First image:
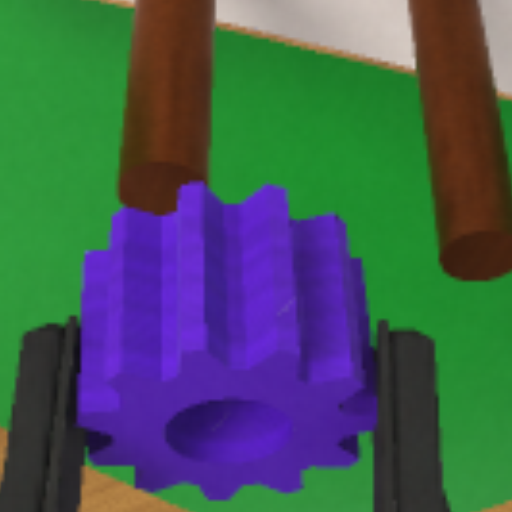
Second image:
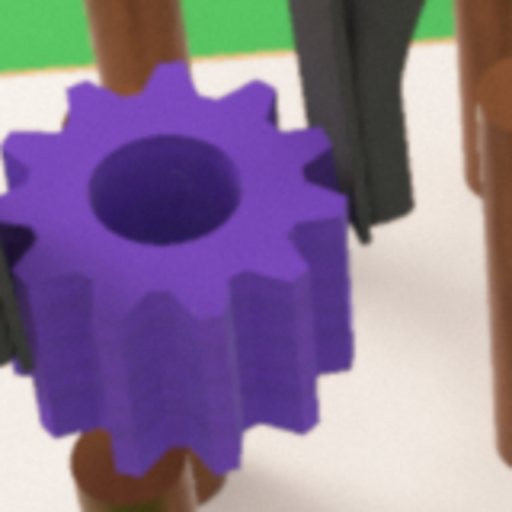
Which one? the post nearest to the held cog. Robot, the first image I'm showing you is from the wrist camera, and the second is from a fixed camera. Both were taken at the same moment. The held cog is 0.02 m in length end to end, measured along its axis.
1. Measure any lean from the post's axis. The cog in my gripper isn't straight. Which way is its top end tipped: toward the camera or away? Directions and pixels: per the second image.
Away from the camera.
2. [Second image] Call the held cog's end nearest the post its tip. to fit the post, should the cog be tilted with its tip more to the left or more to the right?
right
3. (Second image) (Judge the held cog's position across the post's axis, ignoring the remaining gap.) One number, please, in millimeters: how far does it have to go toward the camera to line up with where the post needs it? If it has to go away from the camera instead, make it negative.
+2 mm
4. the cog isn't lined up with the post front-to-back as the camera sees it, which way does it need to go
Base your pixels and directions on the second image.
forward, toward the camera
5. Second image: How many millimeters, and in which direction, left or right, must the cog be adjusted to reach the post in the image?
7 mm, left
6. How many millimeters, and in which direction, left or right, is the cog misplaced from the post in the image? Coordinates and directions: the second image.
7 mm, right
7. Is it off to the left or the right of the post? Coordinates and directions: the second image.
right
